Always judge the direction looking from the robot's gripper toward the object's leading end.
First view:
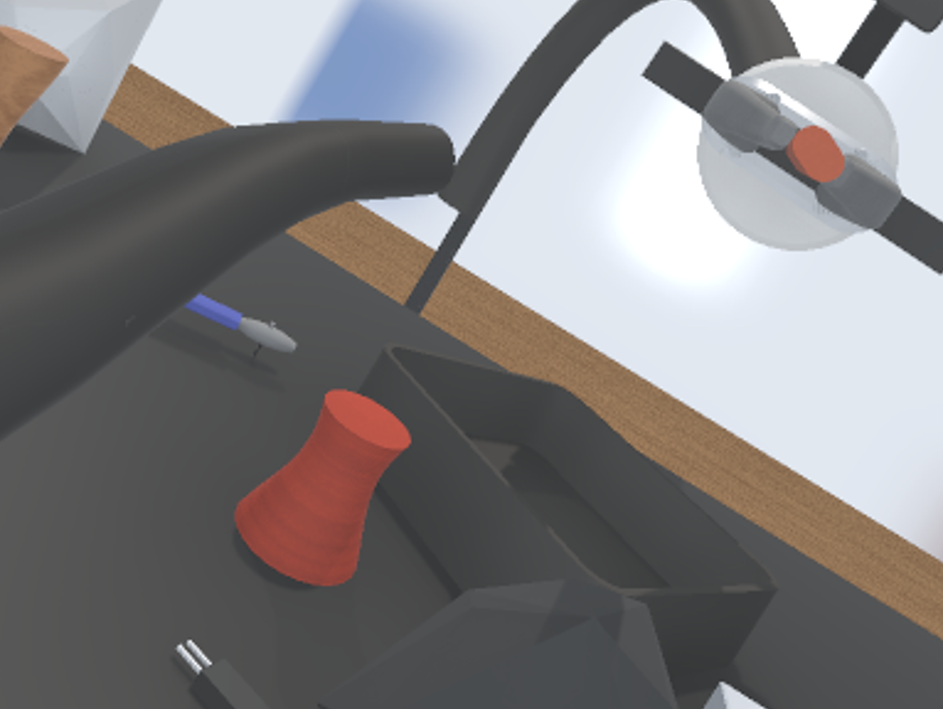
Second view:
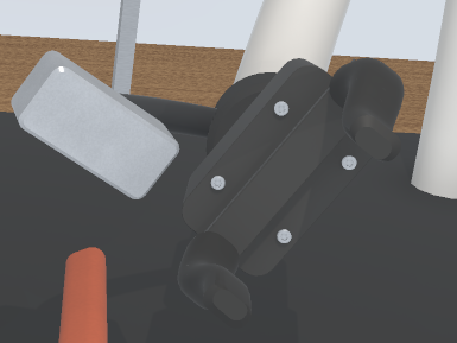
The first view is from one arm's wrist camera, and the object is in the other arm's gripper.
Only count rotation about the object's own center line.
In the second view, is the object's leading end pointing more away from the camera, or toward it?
away
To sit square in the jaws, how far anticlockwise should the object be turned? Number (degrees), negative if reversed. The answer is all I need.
-23.5
